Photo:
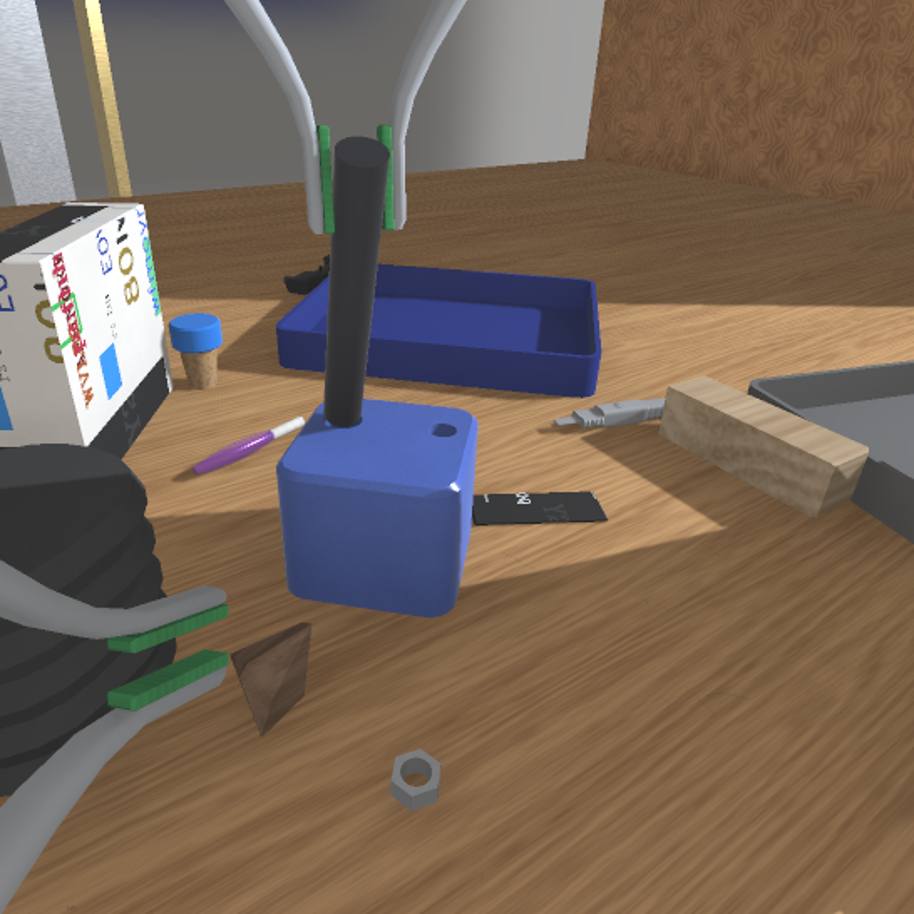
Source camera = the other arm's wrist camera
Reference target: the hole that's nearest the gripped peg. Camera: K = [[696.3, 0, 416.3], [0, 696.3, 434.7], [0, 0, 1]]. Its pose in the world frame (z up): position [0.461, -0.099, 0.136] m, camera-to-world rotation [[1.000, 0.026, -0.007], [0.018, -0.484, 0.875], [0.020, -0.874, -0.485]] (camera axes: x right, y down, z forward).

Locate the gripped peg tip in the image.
(342, 412)

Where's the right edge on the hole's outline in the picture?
(362, 418)

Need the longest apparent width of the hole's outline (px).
39

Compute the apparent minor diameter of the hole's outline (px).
18

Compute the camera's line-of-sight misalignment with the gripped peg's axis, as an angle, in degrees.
39

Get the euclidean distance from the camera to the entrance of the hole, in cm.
20.4 cm

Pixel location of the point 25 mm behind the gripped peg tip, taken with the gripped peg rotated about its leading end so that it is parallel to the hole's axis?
(339, 330)

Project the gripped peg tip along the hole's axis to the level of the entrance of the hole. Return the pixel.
(342, 419)

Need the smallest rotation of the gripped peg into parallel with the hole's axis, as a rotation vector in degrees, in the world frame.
[-23, -7, 0]

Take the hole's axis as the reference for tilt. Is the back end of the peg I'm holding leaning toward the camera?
Yes.

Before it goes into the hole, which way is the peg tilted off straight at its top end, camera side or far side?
Camera side

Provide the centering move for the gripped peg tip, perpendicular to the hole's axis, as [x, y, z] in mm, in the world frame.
[0.1, 0.0, 0.0]

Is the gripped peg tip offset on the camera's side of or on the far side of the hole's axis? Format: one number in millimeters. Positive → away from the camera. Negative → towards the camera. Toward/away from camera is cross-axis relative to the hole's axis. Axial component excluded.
0.0

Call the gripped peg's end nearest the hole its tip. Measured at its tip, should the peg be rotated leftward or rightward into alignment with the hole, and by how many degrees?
Rightward, 4°

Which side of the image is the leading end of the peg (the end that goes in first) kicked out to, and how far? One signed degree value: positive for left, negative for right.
4°

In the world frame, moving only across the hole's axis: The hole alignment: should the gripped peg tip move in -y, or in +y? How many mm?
0.0 mm
